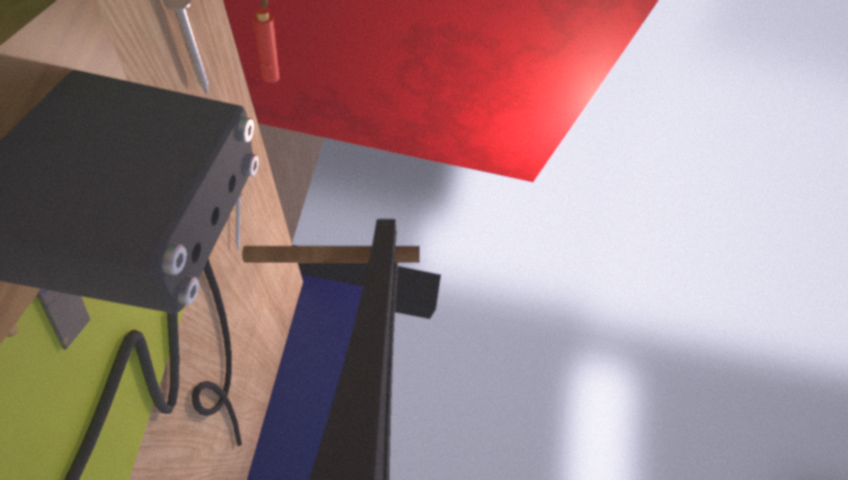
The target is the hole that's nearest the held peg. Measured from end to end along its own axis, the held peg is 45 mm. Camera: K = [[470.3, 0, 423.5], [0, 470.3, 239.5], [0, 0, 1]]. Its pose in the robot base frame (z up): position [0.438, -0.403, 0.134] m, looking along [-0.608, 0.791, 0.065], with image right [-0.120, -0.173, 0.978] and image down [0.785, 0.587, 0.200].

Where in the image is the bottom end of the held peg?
(245, 254)
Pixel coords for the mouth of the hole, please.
(196, 252)
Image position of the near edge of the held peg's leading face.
(241, 253)
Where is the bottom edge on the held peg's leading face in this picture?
(244, 262)
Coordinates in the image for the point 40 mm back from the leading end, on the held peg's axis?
(399, 254)
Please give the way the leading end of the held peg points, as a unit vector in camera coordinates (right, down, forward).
[-1.00, 0.00, 0.00]
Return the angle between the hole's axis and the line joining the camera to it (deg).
69°
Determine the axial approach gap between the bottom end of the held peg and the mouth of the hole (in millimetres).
10.8 mm
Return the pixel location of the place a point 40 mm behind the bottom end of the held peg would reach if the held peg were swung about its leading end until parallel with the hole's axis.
(396, 284)
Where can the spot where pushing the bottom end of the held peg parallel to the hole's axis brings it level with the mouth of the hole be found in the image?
(202, 245)
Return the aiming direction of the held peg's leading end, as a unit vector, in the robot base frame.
[0.12, 0.17, -0.98]
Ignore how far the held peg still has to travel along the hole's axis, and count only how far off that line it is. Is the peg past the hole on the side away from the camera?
Yes
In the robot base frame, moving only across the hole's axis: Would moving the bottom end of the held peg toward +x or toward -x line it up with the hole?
+x
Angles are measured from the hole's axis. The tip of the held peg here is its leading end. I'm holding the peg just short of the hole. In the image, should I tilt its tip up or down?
Up
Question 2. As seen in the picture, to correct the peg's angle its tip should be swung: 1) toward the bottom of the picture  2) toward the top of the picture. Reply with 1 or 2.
2
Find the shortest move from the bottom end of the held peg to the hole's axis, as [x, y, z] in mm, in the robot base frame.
[3.3, -1.6, 0.0]
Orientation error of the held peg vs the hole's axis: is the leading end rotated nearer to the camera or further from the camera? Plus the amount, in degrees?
further, 5°
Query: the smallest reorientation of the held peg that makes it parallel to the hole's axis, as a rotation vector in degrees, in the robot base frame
[-10, 7, 0]
